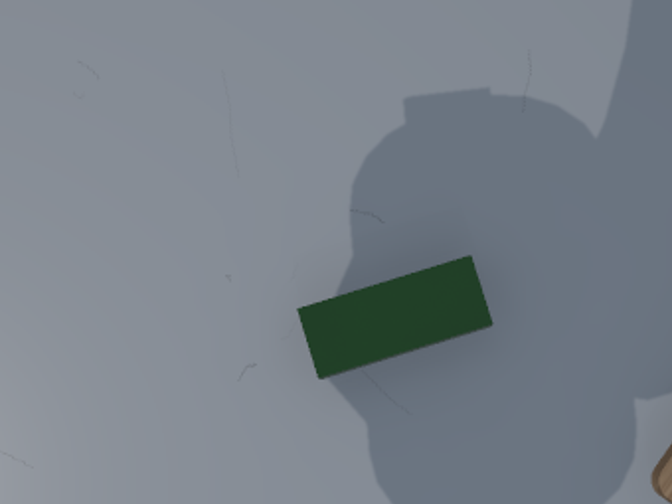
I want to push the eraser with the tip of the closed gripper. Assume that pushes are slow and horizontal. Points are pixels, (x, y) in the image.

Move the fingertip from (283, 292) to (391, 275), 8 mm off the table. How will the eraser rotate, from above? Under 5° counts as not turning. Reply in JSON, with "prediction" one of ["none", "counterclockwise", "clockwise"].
{"prediction": "none"}
